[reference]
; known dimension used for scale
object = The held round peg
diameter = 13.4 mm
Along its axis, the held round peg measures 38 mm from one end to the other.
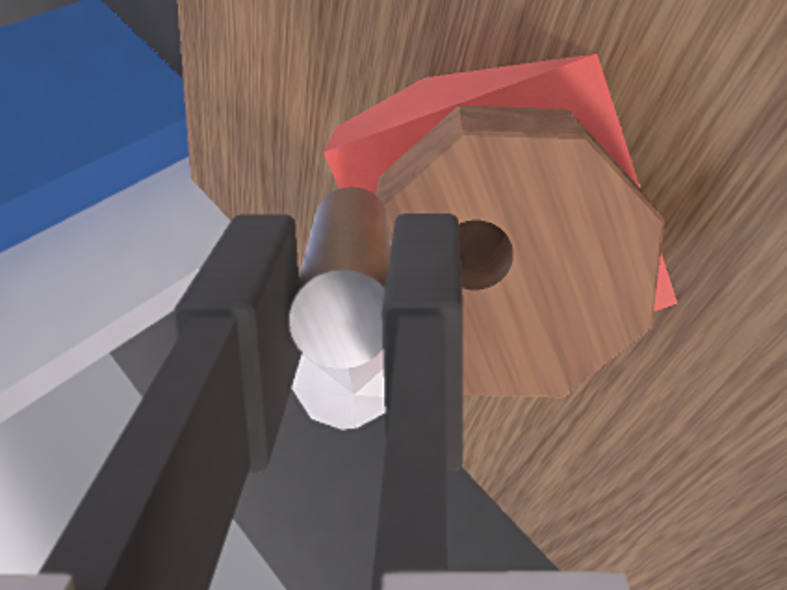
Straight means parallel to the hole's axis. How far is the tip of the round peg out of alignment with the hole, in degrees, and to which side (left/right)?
5 degrees, left
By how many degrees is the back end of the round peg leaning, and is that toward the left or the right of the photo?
5°, toward the right.
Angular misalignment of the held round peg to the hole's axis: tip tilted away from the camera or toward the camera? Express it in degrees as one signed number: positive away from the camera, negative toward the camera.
5
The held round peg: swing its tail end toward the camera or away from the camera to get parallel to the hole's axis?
away
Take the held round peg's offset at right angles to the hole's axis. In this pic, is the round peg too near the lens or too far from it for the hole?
Too near
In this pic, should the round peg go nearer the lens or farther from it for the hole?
Farther
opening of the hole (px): (475, 255)
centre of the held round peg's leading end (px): (351, 222)
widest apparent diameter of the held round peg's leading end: 75 px
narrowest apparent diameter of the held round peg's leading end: 71 px
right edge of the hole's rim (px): (513, 257)
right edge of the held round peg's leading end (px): (388, 223)
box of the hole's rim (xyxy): [437, 220, 513, 290]
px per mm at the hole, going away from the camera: 4.8
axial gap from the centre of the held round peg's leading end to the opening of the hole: 6.9 mm
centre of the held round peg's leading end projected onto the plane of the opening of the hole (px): (355, 208)
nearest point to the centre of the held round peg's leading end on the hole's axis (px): (477, 272)
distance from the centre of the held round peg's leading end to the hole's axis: 24.9 mm
